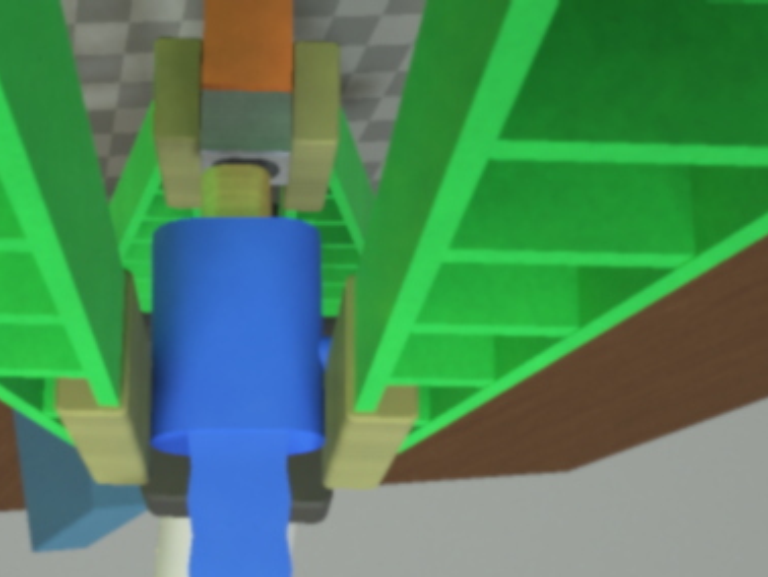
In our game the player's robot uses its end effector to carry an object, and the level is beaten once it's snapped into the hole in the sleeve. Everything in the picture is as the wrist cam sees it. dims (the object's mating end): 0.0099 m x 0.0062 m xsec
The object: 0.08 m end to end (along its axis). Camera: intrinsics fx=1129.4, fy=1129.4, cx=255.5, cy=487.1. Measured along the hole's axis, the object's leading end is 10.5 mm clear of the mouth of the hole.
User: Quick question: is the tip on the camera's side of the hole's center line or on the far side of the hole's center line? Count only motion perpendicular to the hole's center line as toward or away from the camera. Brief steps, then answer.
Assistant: Tip at [235, 175], hole at [245, 169]
Gap along the axis ≈ 10.5 mm
Pushed straight in, it lands at [237, 108]
Its miss has a component of 61.1 px towards the camera
Scale that way ≈ 3.36 px/mm
Offset = 61.1 / 3.36 = 18.2 mm
Answer: camera's side
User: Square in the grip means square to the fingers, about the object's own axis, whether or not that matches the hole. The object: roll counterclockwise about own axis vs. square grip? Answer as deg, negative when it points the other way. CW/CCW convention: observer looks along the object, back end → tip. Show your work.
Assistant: Across its tip, its midline runs from [203, 175] to [268, 174]
Square in the fingers, that would run from [203, 175] to [268, 174]
So it's rolled about 0°
Answer: 0
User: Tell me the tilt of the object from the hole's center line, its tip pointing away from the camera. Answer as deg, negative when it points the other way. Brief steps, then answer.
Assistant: If it were straight, the object would be seen about 62° from end-on
It's seen about 62° from end-on
Its back end leans 62 - 62 = 0°
Answer: 0
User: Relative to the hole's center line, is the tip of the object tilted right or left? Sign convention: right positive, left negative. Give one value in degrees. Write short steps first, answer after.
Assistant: Tip at [235, 175]
50 mm back along its center line: [239, 519]
If it were straight, that would be at [227, 519]
The difference has a component of 11.6 px right
At about 7.5 px/mm, that's 11.6 / 7.5 = 1.5 mm
Its back end leans asin(1.5 / 50) = 2° that way, so its tip points left
Answer: -2
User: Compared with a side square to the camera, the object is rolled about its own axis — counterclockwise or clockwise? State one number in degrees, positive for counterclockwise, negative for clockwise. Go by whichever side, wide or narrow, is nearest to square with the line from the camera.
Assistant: 0
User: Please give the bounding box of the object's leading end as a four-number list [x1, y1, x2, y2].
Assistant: [202, 164, 268, 184]
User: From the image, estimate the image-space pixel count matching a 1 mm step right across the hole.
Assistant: 6.2
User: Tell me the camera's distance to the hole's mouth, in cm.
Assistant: 18.8 cm
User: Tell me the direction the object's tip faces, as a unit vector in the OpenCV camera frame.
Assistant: [-0.01, -0.98, 0.21]
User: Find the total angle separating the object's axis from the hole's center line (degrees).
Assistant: 2°
